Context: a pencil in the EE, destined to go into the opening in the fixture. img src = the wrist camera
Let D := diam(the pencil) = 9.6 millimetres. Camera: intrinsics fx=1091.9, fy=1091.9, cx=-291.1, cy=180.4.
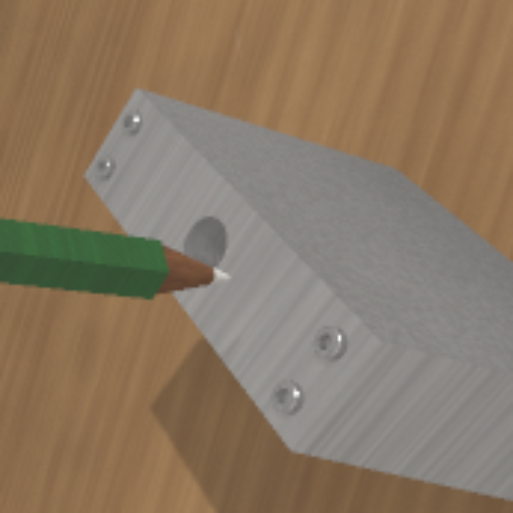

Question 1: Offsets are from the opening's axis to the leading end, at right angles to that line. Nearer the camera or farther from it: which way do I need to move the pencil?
Farther from it.
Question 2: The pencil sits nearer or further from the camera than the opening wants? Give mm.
Nearer, 20.3 mm.
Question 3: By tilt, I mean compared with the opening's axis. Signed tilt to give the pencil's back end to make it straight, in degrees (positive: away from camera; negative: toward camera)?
+8.2°
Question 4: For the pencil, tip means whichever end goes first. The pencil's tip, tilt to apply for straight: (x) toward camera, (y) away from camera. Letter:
x
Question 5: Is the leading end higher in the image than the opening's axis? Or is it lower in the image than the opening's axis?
lower
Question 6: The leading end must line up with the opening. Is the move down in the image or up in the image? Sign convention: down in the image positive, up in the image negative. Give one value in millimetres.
-3.9
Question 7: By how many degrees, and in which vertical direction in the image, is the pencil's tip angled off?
5.8° up
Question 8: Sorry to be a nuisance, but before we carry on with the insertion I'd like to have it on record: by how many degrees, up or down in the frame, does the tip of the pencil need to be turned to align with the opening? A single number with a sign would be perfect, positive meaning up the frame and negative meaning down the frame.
-5.8°
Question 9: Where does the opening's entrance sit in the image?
(204, 246)
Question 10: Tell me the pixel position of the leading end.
(226, 277)
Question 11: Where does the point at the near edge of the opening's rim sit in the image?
(225, 251)
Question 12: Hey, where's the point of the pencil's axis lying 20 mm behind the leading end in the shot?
(120, 264)
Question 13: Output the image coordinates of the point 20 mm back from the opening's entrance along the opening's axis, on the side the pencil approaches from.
(102, 218)
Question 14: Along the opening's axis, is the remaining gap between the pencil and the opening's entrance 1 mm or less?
no
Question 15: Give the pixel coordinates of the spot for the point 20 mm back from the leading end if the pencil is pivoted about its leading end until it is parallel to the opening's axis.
(110, 246)
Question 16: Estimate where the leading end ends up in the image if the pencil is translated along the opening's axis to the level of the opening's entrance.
(288, 294)
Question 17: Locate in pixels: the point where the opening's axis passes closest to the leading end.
(148, 230)
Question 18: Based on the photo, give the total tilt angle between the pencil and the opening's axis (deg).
10.0
